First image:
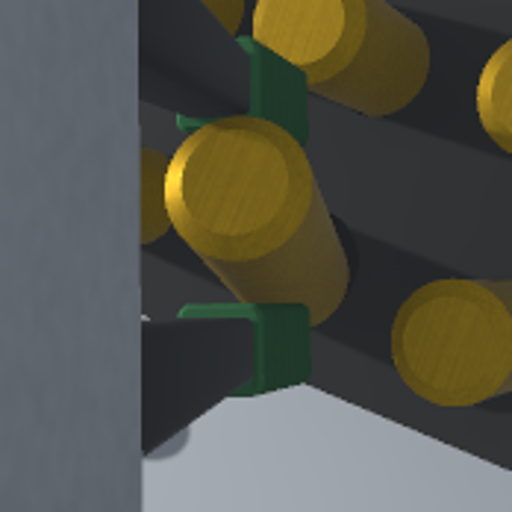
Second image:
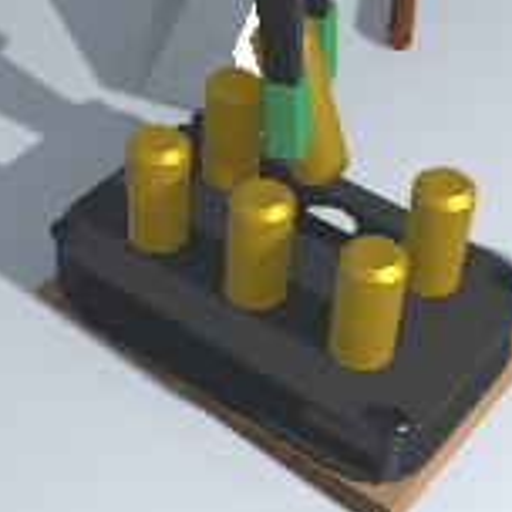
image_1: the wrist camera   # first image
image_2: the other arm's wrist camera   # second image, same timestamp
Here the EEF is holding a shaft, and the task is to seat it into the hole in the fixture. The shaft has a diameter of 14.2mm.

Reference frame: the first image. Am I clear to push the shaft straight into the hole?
Not yet. Swing the shaft's tail end 12° down in the image and 13° away from the camera, pivoting on its tip. Shift the shaft 0.0024 m up in the image and 0.0034 m away from the camera. Then slide it straight in.
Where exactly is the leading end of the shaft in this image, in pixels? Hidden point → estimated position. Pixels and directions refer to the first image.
[294, 278]
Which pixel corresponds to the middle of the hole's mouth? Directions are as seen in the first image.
[307, 261]
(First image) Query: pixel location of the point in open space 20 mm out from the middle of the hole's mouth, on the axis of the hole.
[251, 257]
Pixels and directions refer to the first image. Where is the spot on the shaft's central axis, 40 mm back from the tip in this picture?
[243, 196]
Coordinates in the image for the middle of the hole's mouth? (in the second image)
[325, 220]
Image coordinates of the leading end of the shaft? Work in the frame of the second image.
[320, 168]
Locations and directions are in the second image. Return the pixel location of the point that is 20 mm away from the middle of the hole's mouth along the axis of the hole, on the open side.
[333, 157]
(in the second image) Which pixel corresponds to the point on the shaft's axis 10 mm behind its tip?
[312, 139]
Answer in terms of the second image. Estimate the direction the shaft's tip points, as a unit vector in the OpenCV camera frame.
[0.24, 0.63, 0.74]
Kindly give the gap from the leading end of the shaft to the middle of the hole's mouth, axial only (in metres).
0.0136 m
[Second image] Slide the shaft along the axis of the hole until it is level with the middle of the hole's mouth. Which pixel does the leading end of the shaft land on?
[315, 211]
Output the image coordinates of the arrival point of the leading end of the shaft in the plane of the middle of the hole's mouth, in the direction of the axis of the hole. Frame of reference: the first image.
[330, 279]
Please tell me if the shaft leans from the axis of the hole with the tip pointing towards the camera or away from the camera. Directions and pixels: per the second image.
away
